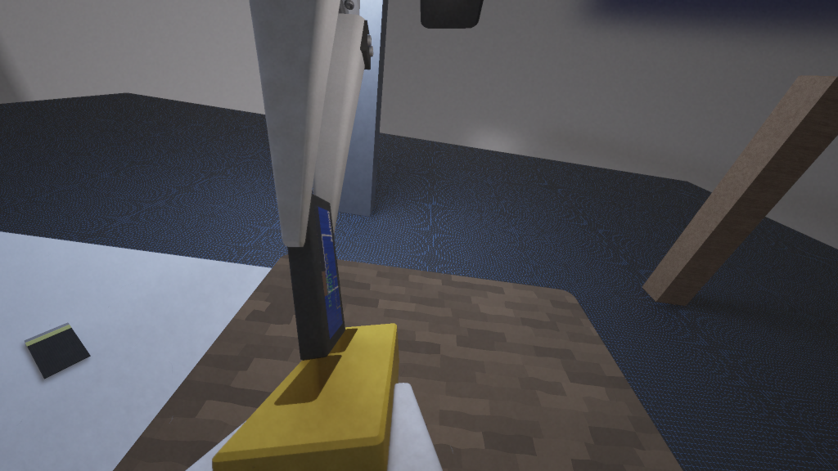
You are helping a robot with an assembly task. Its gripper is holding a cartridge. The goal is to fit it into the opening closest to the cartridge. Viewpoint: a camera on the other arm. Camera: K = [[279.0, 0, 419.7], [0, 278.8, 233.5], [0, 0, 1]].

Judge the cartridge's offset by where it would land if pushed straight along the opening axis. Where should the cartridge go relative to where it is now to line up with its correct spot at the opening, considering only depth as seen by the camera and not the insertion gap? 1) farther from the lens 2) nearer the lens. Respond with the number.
1

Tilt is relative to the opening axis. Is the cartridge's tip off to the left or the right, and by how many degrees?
The right, 4°

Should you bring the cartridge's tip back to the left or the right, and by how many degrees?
The left, 4°

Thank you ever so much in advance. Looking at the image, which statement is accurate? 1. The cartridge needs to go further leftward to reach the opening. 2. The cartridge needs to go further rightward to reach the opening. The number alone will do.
2
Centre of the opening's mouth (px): x=339, y=339
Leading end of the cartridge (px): x=325, y=343
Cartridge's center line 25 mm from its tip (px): x=319, y=286
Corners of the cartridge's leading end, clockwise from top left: x=325, y=333, x=344, y=330, x=326, y=357, x=301, y=360
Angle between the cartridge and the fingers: 8°
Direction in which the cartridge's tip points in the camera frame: [0.13, 0.99, -0.03]
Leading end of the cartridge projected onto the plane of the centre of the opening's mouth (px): x=326, y=345
